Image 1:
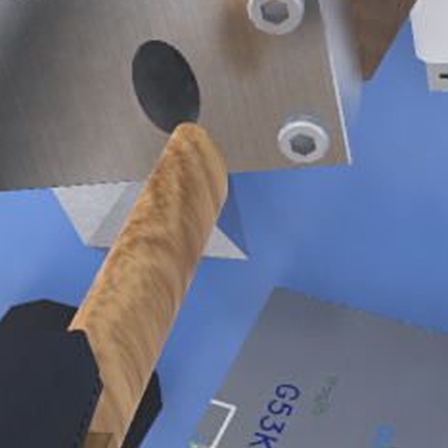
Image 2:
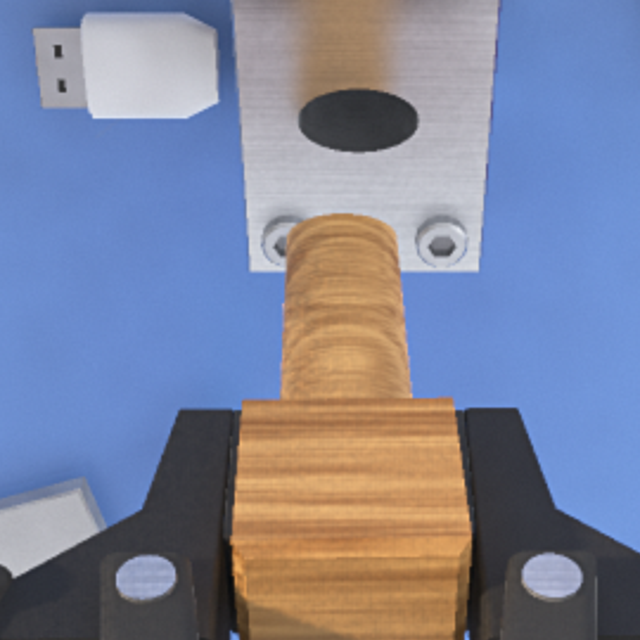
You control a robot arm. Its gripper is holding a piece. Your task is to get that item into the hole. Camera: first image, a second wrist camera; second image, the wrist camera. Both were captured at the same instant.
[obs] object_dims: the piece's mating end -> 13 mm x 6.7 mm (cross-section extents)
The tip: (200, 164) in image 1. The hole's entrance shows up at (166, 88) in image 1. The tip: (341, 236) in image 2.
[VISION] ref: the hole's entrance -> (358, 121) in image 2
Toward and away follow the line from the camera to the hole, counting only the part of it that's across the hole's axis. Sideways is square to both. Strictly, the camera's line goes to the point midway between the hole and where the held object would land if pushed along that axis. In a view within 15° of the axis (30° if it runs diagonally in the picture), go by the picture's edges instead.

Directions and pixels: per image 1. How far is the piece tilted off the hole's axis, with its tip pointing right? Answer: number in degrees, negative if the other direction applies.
5
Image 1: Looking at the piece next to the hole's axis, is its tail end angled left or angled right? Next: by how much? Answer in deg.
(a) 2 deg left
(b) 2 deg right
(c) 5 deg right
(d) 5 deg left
d
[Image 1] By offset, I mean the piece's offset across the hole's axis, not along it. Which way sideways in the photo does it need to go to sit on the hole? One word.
left
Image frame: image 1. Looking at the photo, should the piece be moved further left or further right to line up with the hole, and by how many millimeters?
Further left, 7 mm
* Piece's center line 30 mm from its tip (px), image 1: (110, 353)
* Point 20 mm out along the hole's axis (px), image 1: (127, 184)
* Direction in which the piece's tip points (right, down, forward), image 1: [0.14, -0.51, 0.85]
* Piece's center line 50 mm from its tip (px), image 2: (348, 503)
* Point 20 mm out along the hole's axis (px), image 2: (359, 210)
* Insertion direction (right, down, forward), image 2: [-0.02, -0.69, 0.72]
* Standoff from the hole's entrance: 14 mm
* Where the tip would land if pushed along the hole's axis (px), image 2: (342, 172)
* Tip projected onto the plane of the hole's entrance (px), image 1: (222, 97)
